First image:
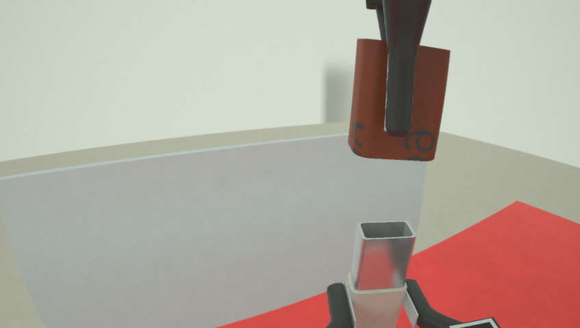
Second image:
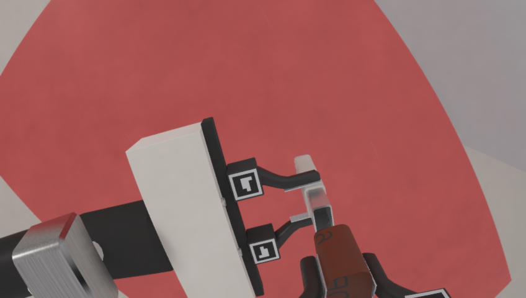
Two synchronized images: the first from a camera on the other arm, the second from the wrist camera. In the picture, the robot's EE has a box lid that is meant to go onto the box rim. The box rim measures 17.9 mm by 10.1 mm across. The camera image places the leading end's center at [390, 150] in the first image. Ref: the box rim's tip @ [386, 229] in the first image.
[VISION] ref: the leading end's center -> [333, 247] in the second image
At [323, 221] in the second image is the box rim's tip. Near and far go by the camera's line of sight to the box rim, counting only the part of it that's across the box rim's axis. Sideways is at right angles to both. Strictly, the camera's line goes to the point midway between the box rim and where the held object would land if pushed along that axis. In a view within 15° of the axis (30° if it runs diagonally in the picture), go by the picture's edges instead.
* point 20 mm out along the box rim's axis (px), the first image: [395, 171]
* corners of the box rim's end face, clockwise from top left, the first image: [356, 222], [407, 220], [417, 237], [362, 239]
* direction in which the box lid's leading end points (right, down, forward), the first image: [-0.05, 0.93, 0.36]
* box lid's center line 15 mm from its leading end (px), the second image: [341, 270]
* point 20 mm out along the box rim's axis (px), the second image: [331, 243]
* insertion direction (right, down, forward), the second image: [0.00, -0.29, 0.96]
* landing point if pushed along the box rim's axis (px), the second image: [322, 217]
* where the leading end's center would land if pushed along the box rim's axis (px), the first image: [380, 230]
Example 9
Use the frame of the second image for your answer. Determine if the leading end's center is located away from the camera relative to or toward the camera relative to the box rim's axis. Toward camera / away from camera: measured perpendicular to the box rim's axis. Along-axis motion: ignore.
toward
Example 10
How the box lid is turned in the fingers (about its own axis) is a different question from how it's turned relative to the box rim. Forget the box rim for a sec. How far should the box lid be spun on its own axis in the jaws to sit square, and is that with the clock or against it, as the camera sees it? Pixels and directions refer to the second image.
13 degrees with the clock
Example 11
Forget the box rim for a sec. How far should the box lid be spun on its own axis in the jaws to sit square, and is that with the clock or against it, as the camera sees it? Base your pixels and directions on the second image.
13 degrees with the clock
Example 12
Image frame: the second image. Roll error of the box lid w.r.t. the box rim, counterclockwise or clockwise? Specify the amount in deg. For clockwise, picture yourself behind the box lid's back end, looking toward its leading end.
0°
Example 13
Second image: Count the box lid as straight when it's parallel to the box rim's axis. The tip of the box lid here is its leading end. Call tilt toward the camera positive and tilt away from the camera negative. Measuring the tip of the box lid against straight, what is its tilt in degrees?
+3°
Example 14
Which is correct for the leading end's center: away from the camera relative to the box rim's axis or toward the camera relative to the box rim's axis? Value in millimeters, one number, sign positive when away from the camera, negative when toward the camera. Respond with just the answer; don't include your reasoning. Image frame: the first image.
-0.8
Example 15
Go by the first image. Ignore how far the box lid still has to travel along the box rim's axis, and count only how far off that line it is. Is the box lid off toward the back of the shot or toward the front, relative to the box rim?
Toward the front
